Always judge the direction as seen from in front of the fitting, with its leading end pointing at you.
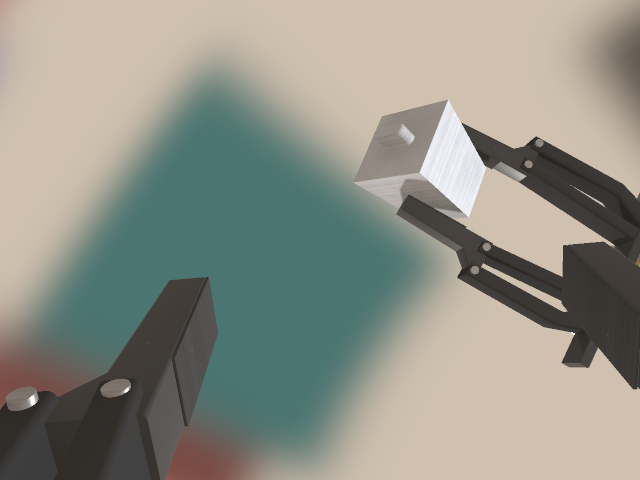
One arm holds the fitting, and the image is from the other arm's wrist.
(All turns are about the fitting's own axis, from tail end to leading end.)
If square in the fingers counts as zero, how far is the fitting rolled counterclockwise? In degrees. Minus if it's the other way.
+10.6

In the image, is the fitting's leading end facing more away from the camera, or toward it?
toward
